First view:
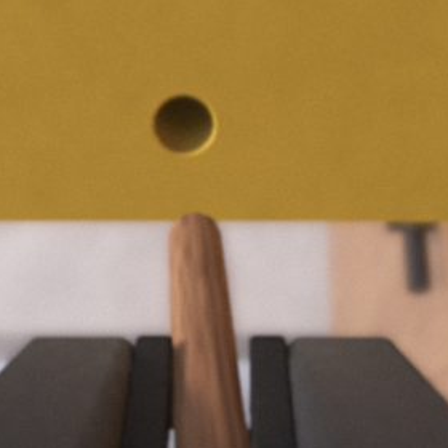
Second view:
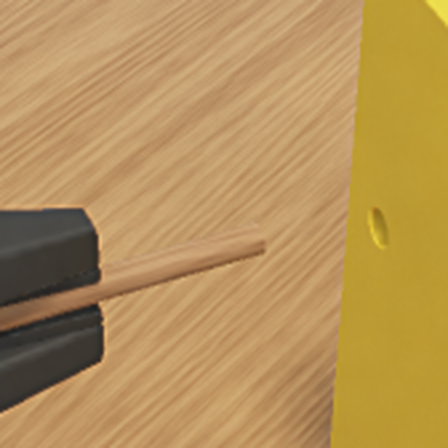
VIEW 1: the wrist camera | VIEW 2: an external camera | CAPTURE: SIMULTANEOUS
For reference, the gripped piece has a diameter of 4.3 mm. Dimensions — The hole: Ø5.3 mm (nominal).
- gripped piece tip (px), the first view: (195, 238)
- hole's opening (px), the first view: (183, 125)
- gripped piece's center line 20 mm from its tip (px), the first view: (203, 346)
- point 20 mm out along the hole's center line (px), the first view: (176, 198)
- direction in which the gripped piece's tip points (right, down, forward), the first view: [-0.05, -0.28, 0.96]
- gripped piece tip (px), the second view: (259, 237)
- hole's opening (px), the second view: (378, 227)
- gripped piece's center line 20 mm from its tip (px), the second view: (116, 279)
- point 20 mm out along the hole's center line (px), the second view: (238, 262)
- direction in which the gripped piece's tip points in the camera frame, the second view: [0.91, -0.30, 0.27]
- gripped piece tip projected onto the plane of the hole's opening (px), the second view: (361, 212)
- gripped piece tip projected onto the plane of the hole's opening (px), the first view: (198, 179)
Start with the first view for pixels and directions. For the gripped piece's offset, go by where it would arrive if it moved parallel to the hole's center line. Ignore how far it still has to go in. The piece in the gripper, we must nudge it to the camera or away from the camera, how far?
To the camera, 5.0 mm.
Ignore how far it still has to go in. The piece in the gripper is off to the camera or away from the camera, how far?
Away from the camera, 5.0 mm.
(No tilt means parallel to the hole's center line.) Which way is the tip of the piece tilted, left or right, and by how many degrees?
Left, 3 degrees
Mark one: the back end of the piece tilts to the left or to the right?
right
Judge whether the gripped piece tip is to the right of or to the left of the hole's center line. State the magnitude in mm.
1.7 mm right
